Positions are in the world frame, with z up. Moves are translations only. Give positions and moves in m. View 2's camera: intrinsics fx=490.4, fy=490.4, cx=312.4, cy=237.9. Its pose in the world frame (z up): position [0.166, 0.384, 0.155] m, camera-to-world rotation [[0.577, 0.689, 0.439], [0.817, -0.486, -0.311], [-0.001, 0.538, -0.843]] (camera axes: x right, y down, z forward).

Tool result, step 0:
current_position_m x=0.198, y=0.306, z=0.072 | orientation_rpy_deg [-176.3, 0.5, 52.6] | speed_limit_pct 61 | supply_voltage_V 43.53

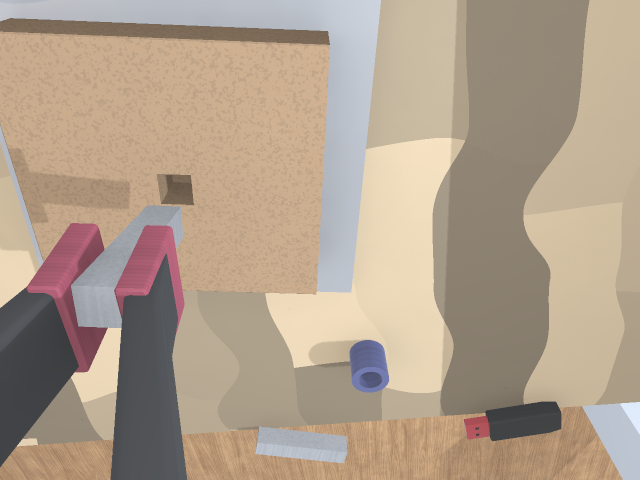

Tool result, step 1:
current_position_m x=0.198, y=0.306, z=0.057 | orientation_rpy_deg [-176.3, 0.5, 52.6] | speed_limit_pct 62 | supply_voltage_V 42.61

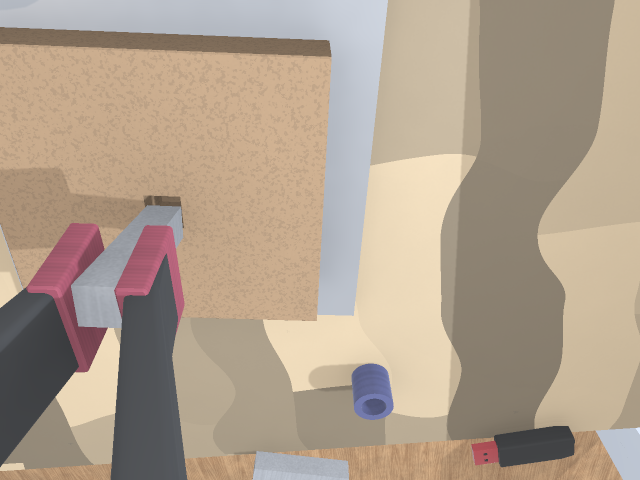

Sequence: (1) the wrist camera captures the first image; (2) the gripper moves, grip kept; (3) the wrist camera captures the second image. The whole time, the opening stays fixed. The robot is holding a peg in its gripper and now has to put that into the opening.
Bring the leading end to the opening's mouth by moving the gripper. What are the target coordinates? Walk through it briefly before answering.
Now at x=0.198, y=0.306, z=0.057
Move by x=-0.002, y=0.000, z=-0.002
x: 0.198 - 0.002 = 0.196
y: 0.306 + 0.000 = 0.306
z: 0.057 - 0.002 = 0.055
So: x=0.196, y=0.306, z=0.055

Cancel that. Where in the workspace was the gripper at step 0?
x=0.198, y=0.306, z=0.072
